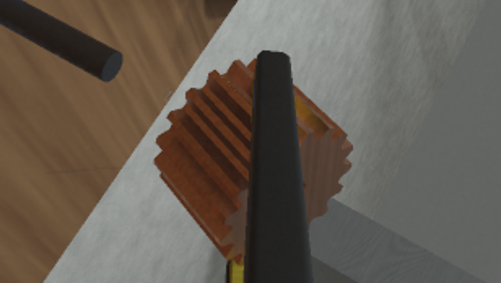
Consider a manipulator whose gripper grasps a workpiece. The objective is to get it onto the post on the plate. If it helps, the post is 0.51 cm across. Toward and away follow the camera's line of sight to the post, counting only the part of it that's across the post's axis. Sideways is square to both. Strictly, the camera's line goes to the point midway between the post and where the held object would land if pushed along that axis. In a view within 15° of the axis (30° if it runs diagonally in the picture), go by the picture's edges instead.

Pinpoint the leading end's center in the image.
(220, 122)
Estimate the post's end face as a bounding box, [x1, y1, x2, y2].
[101, 51, 123, 82]
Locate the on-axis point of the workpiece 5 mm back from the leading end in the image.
(240, 144)
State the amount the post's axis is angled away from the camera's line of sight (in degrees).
61.7
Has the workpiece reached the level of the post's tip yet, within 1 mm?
no
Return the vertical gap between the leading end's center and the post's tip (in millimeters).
20
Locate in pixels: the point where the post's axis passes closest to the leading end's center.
(219, 125)
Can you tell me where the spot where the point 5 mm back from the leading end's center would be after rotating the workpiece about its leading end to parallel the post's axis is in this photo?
(249, 138)
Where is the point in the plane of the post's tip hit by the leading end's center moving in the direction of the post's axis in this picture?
(112, 64)
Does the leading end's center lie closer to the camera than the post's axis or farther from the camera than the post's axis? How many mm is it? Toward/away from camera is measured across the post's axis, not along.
0 mm
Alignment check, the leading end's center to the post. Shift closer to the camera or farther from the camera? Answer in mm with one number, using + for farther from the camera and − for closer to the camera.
0
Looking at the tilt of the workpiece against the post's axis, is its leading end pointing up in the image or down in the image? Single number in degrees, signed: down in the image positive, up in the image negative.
-15.4
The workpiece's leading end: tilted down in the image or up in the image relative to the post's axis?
up
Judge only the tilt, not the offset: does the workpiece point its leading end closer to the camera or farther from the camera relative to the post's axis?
farther
